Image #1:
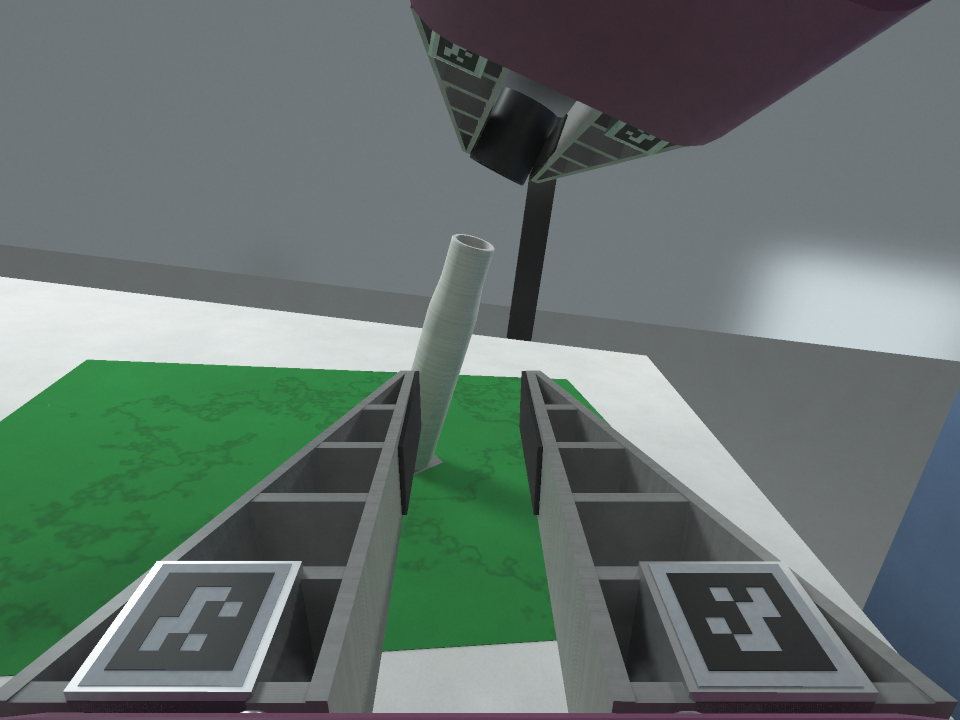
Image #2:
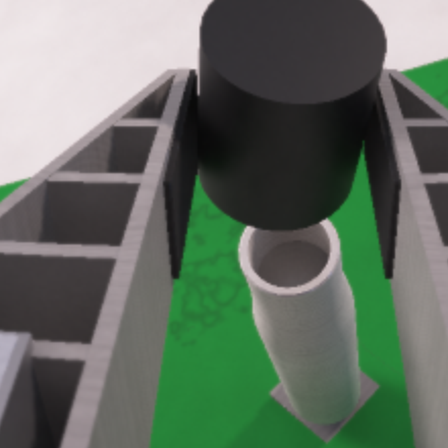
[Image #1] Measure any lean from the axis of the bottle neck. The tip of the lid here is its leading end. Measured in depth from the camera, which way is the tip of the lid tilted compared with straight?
Toward the camera

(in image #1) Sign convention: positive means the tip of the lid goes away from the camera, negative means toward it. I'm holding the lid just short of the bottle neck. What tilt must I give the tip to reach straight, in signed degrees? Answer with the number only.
10

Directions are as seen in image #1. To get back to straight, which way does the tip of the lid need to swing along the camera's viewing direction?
Away from the camera

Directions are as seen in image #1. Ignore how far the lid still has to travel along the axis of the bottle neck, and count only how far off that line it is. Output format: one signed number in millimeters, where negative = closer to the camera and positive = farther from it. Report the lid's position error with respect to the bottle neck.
1

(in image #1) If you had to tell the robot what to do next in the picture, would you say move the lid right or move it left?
I'd say move it left.

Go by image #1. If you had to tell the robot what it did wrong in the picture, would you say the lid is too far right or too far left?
I'd say it's too far right.

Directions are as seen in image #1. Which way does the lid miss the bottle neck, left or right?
right

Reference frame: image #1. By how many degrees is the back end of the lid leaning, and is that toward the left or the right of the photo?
10°, toward the right.
